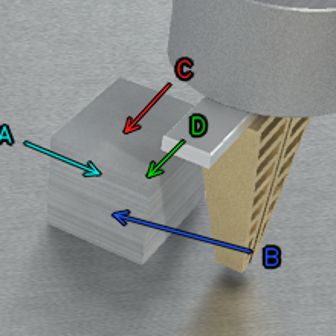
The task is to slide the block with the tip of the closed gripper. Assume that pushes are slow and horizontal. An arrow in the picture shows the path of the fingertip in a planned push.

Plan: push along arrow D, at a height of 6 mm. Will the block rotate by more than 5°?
No.
